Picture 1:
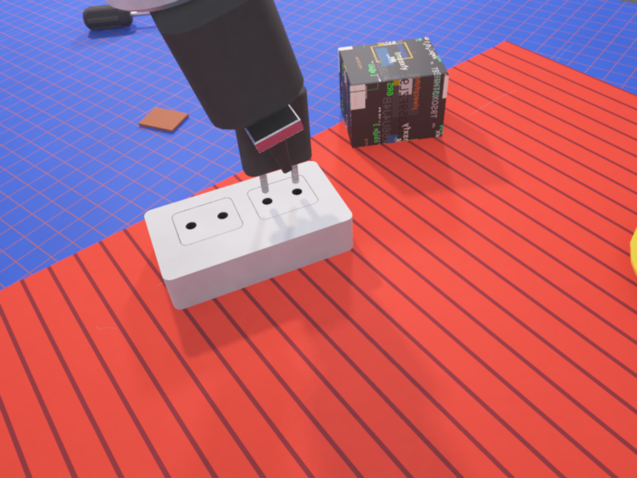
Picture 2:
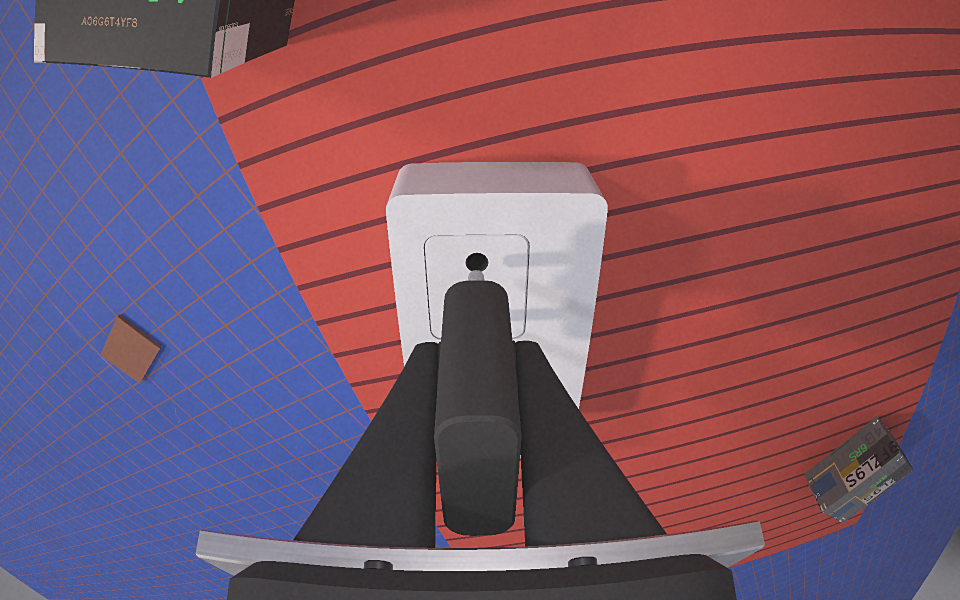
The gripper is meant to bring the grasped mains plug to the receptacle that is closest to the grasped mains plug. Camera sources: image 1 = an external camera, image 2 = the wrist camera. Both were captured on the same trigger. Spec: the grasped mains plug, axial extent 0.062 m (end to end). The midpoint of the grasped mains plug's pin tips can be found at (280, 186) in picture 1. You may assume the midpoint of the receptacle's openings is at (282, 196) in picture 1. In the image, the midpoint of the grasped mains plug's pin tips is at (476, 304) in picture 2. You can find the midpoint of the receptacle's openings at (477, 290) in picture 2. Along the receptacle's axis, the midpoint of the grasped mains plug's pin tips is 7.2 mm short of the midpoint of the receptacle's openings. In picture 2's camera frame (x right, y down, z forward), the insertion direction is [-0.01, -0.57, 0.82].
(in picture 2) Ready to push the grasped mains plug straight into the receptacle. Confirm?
Yes. It's lined up and straight, so push it straight in.
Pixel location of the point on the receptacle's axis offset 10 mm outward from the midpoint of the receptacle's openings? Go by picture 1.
(280, 183)
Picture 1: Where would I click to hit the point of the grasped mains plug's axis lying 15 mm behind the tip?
(278, 166)
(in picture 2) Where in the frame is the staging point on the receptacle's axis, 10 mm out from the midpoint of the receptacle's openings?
(477, 310)
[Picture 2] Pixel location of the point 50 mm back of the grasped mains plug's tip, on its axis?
(478, 442)
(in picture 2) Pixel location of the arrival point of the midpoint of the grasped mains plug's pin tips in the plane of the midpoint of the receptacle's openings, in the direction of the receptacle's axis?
(476, 290)
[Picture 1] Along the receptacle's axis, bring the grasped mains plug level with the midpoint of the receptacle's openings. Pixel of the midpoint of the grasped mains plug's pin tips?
(282, 196)
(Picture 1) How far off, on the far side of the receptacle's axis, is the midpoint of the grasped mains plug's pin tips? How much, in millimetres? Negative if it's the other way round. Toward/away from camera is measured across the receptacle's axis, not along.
0
